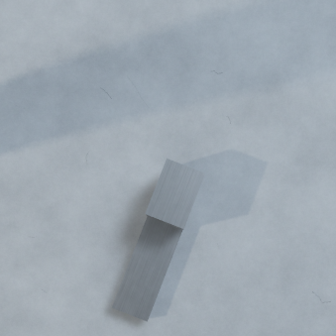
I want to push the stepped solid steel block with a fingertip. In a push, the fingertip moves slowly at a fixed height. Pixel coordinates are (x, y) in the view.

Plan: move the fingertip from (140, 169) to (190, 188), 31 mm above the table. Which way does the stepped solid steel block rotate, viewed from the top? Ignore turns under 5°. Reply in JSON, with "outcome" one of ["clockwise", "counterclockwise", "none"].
{"outcome": "clockwise"}
